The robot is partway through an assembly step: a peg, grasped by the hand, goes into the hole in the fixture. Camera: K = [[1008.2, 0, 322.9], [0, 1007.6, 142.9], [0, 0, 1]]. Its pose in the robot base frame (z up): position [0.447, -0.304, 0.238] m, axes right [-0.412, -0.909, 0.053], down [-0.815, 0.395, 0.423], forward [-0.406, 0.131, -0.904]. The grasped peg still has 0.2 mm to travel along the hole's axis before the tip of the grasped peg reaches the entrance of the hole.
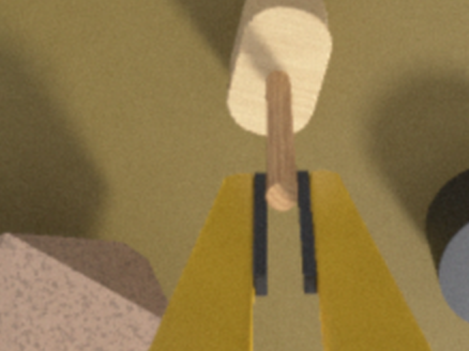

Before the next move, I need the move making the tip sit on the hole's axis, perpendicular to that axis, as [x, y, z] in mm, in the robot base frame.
[-3.5, 1.6, 0.0]
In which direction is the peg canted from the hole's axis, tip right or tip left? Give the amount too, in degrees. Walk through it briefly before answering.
Tip at (278, 81)
50 mm back along its center line: (281, 181)
If it were straight, that would be at (281, 181)
The difference has a component of 0.0 px right
At about 5.44 px/mm, that's 0.0 / 5.44 = 0.0 mm
Its back end leans asin(0.0 / 50) = 0° that way
=> 0 deg
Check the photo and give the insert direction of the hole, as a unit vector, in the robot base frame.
[0.00, 0.00, -1.00]
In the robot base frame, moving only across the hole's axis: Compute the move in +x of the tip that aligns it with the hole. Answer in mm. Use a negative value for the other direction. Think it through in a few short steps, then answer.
Move right ≈ 0.0 mm, along [-0.40, -0.92, 0.00]
Move away from the camera ≈ 3.9 mm, along [-0.92, 0.40, 0.00]
x: 0.0 × -0.4 + 3.9 × -0.92 = -3.6 mm
=> -3.6
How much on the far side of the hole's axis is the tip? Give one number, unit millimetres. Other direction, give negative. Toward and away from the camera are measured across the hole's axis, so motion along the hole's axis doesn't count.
-3.9
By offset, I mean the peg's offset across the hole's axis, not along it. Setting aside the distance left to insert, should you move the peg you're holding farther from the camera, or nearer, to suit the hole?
Farther
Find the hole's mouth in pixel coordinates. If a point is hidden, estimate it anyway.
(278, 96)
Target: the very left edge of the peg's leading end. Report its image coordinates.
(266, 82)
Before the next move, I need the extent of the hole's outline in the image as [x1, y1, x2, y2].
[265, 84, 292, 109]
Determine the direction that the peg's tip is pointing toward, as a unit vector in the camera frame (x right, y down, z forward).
[-0.05, -0.42, 0.90]
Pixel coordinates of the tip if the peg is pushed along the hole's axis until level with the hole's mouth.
(278, 81)
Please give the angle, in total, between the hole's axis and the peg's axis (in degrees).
0 deg
